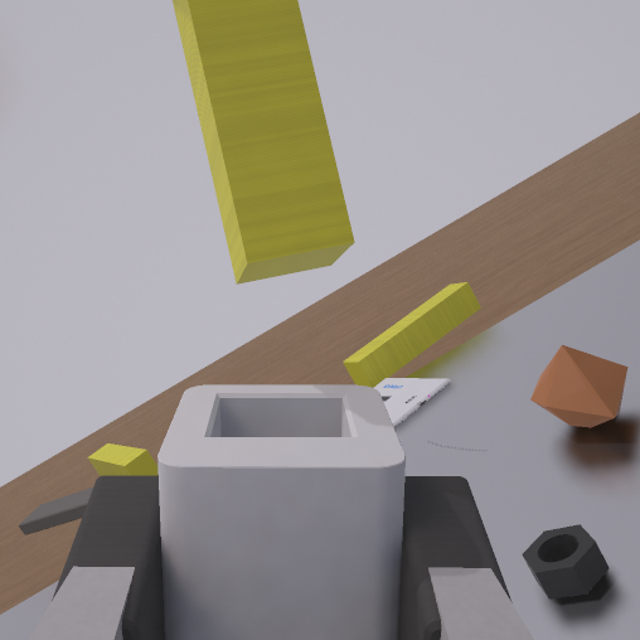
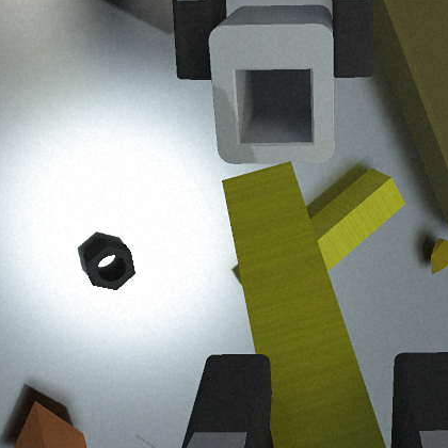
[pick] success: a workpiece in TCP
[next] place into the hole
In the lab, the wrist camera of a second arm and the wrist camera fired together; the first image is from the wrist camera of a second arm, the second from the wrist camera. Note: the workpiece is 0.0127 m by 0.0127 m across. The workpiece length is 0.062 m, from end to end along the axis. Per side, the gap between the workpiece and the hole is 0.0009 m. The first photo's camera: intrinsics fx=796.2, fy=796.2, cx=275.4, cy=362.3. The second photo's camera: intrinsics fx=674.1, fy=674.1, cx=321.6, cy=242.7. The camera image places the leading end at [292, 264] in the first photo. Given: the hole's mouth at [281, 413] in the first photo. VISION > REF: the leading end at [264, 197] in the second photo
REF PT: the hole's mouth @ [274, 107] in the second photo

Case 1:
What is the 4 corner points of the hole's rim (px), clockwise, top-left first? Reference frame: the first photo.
[220, 394], [342, 394], [352, 435], [209, 435]

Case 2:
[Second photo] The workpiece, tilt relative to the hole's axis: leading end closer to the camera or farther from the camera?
closer

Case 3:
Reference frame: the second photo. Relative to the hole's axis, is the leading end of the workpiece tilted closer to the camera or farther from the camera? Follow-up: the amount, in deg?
13.2 deg closer

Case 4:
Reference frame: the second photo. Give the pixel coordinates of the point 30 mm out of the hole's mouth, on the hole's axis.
[260, 153]

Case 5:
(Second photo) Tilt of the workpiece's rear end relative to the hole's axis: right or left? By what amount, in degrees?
17.4 deg right

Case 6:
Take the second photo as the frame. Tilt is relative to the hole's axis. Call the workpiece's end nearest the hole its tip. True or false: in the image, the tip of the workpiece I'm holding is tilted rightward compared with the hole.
False

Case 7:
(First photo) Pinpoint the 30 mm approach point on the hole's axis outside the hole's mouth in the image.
[281, 128]

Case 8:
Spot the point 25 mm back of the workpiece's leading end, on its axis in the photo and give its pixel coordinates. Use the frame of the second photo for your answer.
[290, 293]

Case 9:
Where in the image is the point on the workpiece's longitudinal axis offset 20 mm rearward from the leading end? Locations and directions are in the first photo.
[256, 106]

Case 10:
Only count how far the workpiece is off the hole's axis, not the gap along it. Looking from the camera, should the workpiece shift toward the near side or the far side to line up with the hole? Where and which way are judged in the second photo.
Near side

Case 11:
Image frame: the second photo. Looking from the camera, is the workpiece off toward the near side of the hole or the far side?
Far side

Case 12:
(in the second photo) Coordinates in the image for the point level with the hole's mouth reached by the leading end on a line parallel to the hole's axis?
[270, 171]

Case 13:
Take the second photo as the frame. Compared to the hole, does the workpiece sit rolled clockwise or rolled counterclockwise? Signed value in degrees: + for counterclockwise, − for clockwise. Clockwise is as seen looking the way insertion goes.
11.0

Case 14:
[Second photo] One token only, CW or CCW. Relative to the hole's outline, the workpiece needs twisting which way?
CW

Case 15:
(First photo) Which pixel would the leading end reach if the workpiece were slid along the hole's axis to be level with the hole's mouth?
[291, 380]

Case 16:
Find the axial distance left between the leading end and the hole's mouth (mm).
14.6

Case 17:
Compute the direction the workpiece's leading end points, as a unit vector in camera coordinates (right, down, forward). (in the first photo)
[0.22, 0.97, -0.06]
